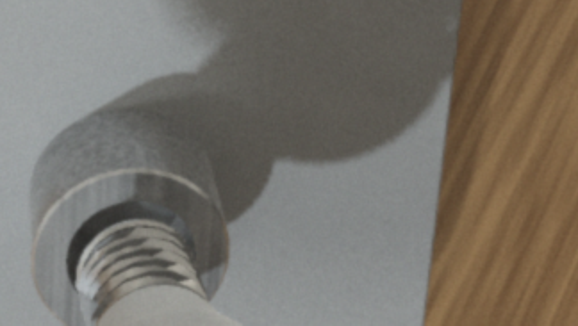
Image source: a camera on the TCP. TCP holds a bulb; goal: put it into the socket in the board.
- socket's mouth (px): (131, 258)
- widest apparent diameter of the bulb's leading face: 117 px
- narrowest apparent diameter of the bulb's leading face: 97 px
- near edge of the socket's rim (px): (123, 202)
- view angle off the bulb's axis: 35 degrees
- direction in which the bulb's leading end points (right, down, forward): [-0.23, -0.30, 0.93]
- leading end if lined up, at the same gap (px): (133, 272)
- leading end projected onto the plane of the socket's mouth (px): (132, 254)
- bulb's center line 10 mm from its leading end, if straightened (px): (141, 320)

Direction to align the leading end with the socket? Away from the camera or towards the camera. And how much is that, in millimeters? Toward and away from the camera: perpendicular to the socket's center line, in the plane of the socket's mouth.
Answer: 1 mm away

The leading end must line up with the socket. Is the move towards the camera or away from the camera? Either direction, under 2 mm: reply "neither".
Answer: neither

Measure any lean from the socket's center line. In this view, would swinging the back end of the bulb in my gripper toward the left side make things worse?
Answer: No
